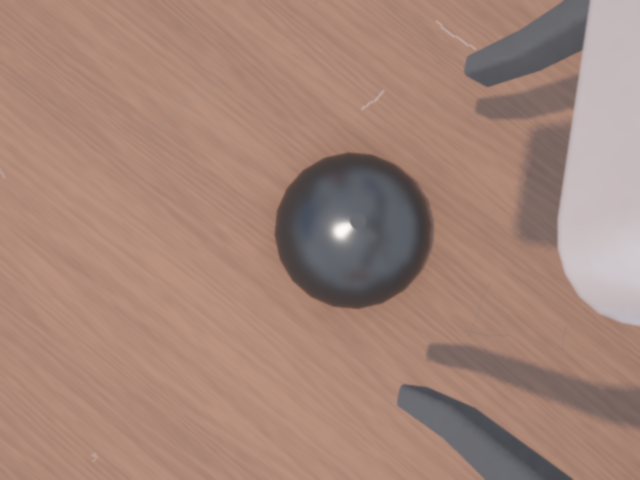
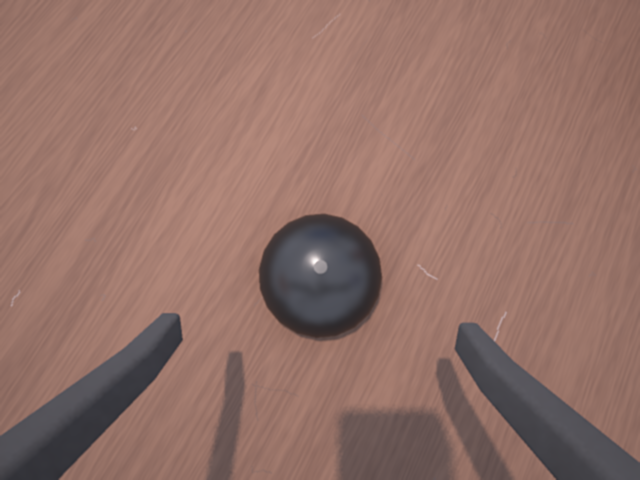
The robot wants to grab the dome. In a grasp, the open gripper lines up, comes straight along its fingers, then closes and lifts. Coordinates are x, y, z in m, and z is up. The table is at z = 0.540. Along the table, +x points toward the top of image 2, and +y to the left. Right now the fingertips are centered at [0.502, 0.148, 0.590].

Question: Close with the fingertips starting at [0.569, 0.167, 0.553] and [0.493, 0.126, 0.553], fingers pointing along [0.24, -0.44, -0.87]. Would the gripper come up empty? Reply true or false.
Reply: false
